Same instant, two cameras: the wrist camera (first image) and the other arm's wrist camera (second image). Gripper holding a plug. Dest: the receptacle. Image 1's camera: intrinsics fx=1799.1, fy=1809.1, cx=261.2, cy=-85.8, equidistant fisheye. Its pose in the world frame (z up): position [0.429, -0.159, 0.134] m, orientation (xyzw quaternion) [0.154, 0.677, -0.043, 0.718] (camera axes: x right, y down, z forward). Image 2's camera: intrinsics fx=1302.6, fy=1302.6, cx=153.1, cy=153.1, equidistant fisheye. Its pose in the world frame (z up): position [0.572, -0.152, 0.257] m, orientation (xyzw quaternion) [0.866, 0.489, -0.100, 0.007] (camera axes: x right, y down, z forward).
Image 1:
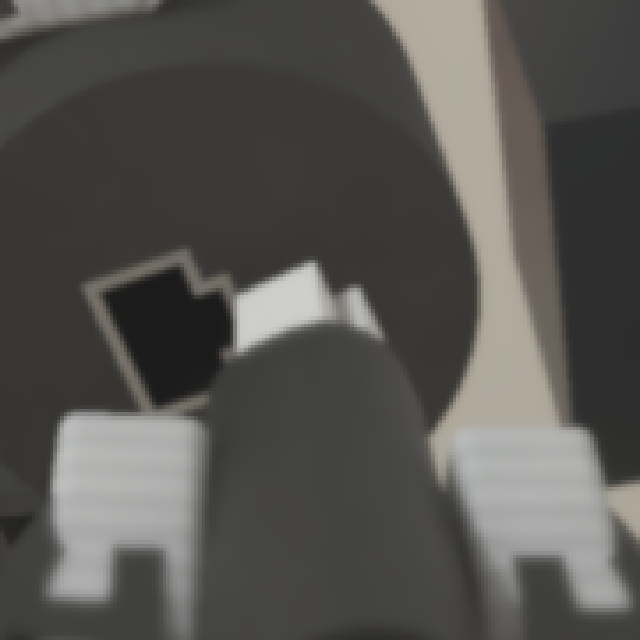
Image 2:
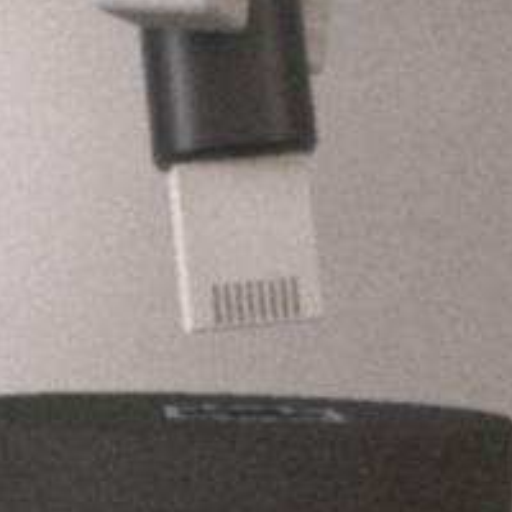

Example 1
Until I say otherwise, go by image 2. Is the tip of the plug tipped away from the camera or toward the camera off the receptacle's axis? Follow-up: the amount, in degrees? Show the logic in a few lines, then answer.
If it were straight, the plug would be seen about 89° from end-on
It's seen about 90° from end-on
Its rear end leans 90 - 89 = 1° away from the camera, so its tip points toward the camera
So: 1° toward

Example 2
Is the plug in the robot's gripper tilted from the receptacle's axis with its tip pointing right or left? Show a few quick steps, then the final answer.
Tip at (252,327)
20 mm back along its center line: (229,107)
If it were straight, that would be at (259,105)
The difference has a component of 29.9 px left
At about 11.01 px/mm, that's 29.9 / 11.01 = 2.7 mm
Its rear end leans asin(2.7 / 20) = 8° that way, so its tip points right
So: right

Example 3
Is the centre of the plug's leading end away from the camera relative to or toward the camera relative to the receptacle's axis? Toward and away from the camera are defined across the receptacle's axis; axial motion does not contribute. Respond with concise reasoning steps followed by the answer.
Image 2: tip at (252,327), receptacle at (253,414)
Image 1: tip at (306,341), receptacle at (167,338)
Let g be the gap along the axis, d the offset away from image 2's camera, and s the offset to the right in image 2
s ≈ -0.3 mm
In image 2 it looks 7.8 mm out along the axis: 1.0 g + 0.08 d = 7.8
In image 1 it looks 10.8 mm across the axis (right is positive): 0.96 d + 0.28 s = 10.8
Solving: g = 6.9 mm, d = 11.3 mm
So: away
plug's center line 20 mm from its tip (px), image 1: (319,450)
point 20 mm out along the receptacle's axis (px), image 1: (167,473)
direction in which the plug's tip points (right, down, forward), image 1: [-0.02, -0.14, 0.99]
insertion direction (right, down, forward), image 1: [-0.05, -0.28, 0.96]
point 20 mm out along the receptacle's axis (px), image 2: (261,167)
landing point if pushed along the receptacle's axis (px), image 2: (249,404)
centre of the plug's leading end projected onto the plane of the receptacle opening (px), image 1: (300,299)

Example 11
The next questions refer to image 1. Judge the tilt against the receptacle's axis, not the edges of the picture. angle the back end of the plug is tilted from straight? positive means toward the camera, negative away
+8°

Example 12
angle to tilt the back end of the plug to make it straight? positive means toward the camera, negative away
-8°

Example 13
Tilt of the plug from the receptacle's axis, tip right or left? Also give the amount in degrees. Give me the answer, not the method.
1° right
